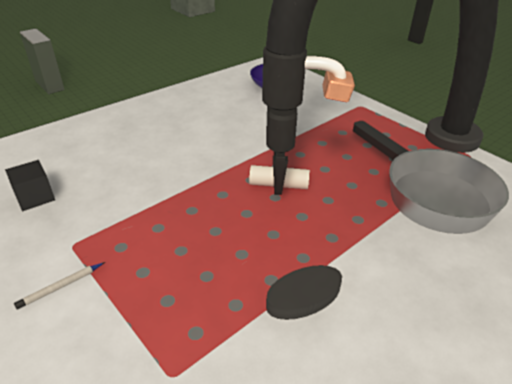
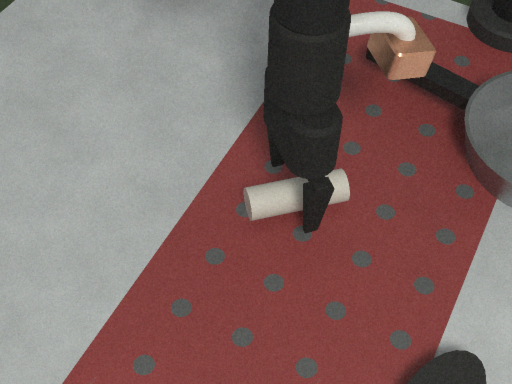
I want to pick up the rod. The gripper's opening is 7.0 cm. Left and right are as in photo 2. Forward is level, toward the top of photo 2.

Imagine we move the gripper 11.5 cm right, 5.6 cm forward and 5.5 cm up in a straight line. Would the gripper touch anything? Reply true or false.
false
